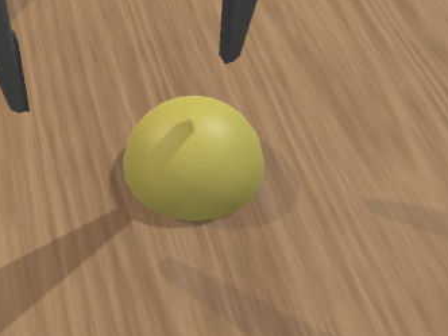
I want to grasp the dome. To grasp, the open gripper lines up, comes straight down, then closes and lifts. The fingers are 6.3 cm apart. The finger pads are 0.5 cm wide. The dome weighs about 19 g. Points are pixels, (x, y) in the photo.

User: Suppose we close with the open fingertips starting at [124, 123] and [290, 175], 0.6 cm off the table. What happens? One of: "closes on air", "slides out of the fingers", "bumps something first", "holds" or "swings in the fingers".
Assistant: holds
